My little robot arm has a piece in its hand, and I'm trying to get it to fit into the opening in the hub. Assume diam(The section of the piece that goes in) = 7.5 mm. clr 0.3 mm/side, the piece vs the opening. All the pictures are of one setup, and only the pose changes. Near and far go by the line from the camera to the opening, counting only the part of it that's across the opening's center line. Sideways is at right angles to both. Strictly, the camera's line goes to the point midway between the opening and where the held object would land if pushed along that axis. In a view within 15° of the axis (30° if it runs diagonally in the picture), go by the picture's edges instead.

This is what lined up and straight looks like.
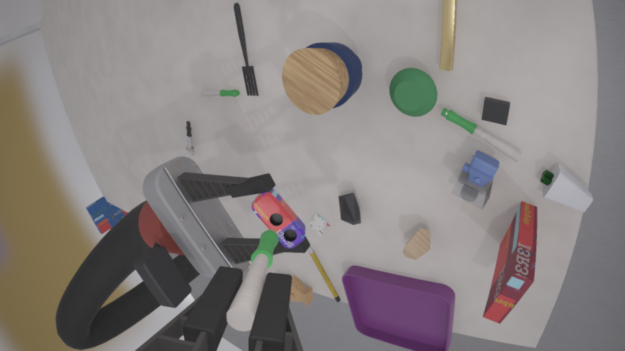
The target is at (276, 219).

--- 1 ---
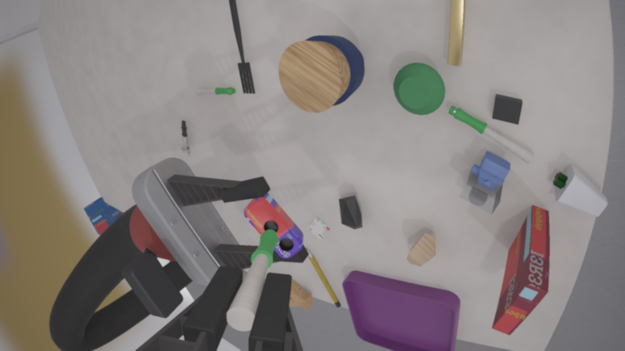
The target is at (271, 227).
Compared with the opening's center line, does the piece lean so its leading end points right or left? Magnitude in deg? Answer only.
0°
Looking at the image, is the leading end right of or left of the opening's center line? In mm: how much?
right, 1 mm
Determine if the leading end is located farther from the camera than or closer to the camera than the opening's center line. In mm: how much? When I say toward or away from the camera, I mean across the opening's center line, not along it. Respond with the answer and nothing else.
0 mm

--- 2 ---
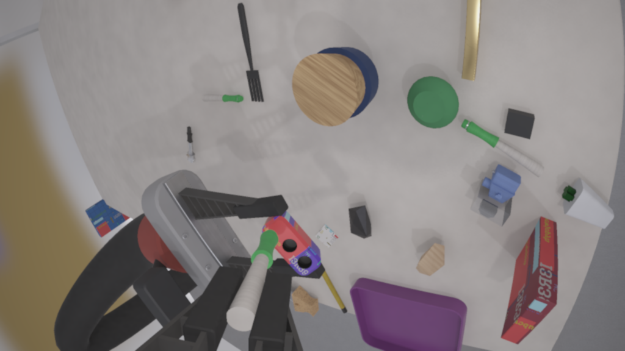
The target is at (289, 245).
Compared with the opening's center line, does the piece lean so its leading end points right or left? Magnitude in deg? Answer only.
0°
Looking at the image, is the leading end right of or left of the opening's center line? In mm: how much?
left, 12 mm
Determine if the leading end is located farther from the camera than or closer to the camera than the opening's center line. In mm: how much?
closer, 6 mm

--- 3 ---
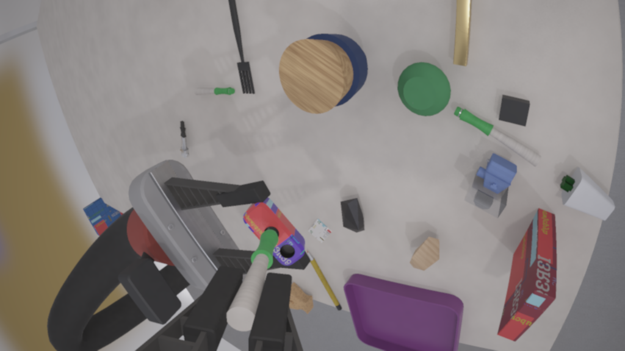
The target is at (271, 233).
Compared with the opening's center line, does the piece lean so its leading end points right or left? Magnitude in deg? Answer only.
0°
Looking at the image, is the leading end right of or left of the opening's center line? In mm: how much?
0 mm
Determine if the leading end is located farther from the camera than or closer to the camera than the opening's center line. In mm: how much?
0 mm
